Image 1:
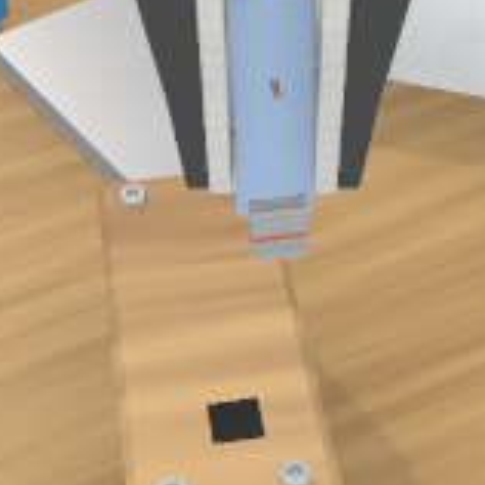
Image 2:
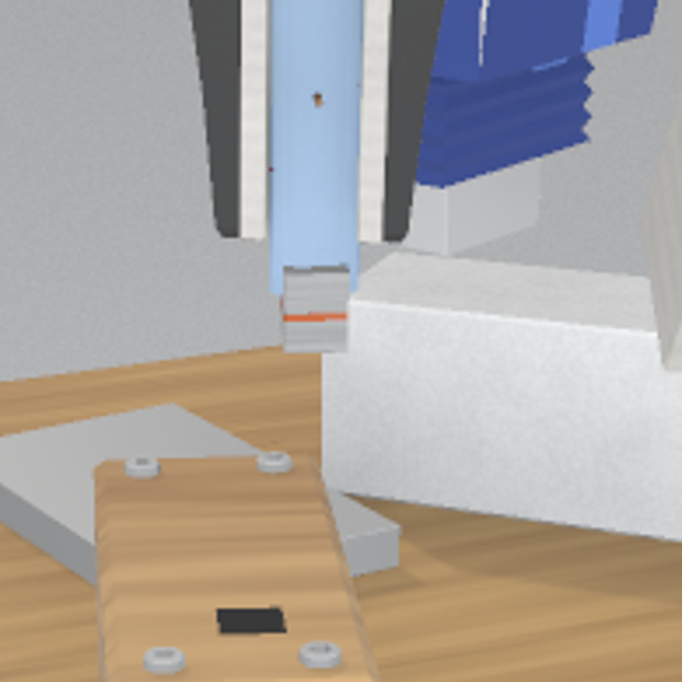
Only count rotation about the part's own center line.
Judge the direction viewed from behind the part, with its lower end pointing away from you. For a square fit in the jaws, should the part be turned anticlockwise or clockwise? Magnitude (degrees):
8° clockwise
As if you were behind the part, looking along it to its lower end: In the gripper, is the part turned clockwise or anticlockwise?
Anticlockwise
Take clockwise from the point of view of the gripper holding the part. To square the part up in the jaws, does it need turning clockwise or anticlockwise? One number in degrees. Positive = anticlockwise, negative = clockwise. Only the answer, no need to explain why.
-8
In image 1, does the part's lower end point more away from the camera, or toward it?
Away
